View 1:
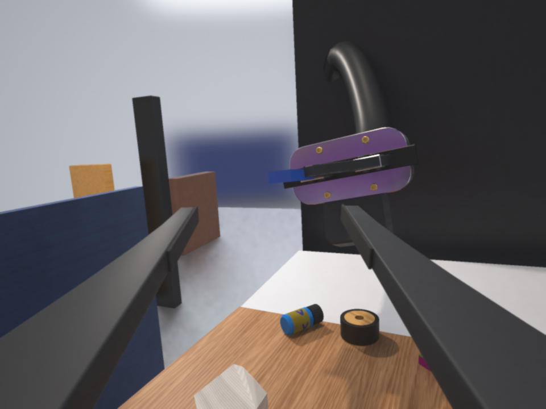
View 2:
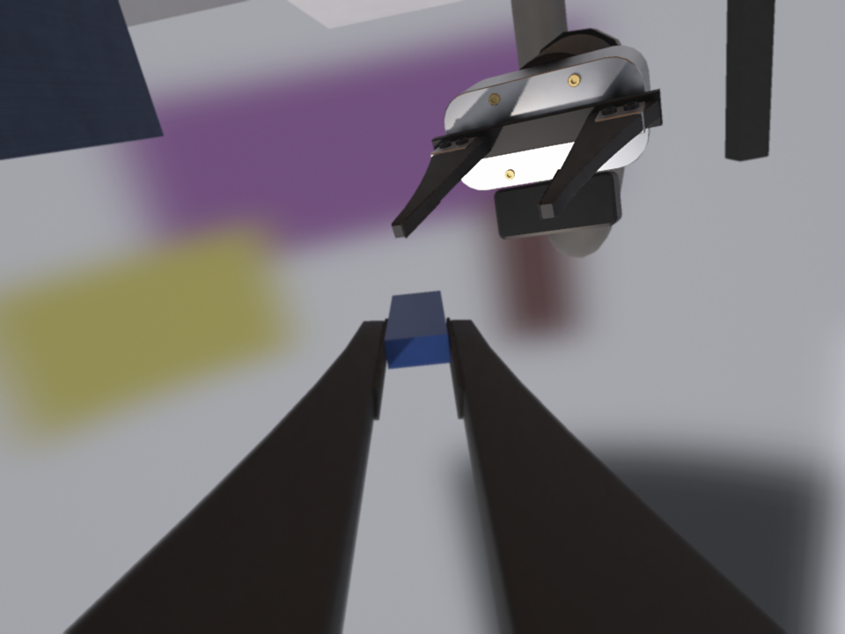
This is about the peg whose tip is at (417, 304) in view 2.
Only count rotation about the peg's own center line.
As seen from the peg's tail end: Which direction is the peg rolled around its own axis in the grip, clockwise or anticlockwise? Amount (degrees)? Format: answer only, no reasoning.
5.6° anticlockwise
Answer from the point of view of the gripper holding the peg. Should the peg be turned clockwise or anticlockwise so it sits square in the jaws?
clockwise
